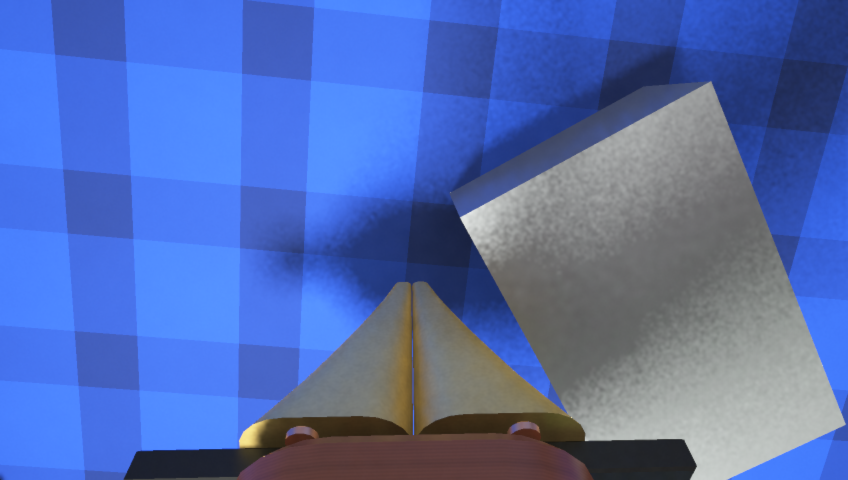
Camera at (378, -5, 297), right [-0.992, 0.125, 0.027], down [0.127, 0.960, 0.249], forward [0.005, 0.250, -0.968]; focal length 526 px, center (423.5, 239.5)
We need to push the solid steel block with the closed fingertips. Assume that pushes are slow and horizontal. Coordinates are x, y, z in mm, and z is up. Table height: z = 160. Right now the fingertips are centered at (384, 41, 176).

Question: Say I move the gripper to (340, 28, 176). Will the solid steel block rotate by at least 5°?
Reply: Yes

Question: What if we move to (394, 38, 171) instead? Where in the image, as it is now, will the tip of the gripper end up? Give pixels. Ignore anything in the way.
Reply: (371, 283)

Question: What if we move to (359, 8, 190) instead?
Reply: (514, 158)

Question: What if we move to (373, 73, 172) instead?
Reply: (467, 399)

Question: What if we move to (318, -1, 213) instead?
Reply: (797, 81)
